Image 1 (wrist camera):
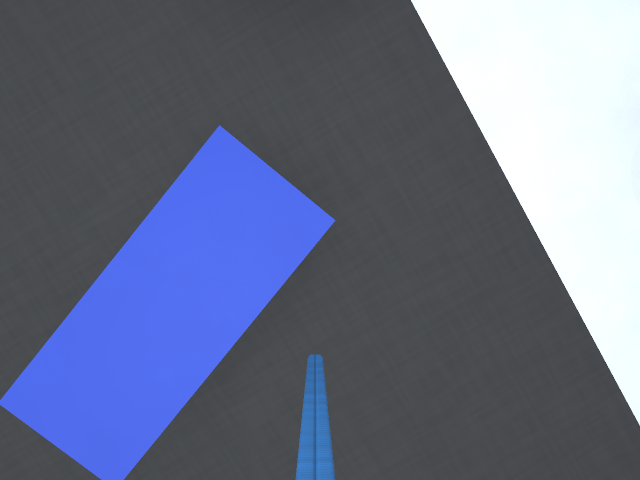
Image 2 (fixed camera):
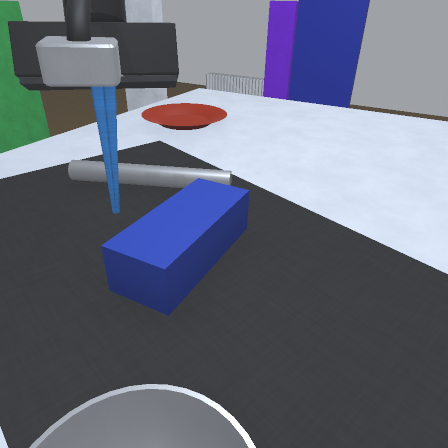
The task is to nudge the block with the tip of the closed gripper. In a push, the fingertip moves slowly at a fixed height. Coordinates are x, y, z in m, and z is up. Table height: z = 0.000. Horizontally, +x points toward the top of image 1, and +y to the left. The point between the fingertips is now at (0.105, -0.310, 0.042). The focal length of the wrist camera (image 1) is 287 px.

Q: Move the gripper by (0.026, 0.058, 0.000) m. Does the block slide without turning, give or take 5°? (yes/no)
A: no

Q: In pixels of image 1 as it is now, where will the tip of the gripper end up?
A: (185, 301)

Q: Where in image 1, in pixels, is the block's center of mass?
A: (190, 298)
